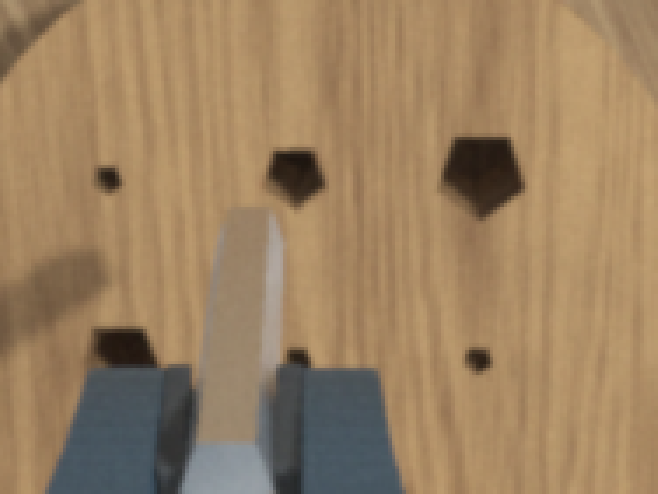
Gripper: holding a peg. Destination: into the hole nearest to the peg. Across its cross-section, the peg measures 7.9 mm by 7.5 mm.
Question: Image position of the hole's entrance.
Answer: (293, 177)
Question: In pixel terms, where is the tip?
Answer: (250, 234)
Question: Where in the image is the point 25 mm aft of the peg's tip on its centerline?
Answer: (242, 319)
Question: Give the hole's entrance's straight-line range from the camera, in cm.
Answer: 20.6 cm
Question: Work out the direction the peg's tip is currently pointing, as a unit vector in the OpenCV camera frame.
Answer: [0.00, -0.47, 0.88]
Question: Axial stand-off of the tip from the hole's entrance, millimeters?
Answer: Can't tell exactly when looking along the axis: roughly 13 to 34 mm. A side view would help.
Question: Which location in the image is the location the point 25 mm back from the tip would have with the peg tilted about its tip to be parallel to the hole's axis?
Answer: (228, 294)
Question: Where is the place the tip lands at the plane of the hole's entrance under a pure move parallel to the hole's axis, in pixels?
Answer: (267, 185)
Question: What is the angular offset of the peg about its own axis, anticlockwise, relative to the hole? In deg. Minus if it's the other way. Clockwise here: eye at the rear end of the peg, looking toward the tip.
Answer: -1.5
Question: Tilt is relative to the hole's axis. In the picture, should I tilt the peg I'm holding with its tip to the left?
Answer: No
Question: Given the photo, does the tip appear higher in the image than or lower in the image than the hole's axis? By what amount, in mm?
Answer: Lower, 1.1 mm
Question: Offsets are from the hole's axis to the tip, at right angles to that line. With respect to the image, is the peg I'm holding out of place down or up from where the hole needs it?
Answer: down
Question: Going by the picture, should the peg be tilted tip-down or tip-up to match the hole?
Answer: tip-down
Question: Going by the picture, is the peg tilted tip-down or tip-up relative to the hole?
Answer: tip-up
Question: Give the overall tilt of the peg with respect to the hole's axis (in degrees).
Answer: 6.8°
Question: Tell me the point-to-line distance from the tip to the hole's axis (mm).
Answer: 3.5 mm
